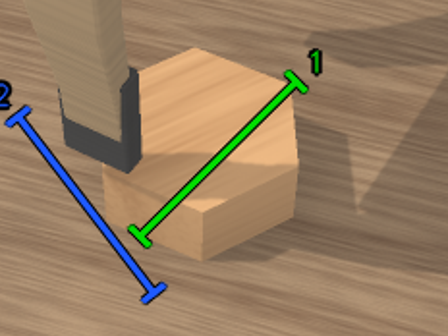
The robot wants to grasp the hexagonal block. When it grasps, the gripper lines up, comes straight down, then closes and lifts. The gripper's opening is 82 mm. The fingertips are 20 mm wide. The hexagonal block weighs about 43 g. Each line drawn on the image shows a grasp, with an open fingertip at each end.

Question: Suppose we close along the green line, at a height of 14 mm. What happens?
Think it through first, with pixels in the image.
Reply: Open fingertips: [139, 236] and [296, 81]
Way in: clear.
The fingers overlap it by 10 mm from their tips.
Width at the pads: 62 mm
Once gripped, the pads press on it about 5° from head-on.
Weight: about 43 g
Center of mass: [198, 152], 8 mm horizontally from the middle of where it's gripped
The pads can hold that.
Answer: It's held firmly, and lifts cleanly.
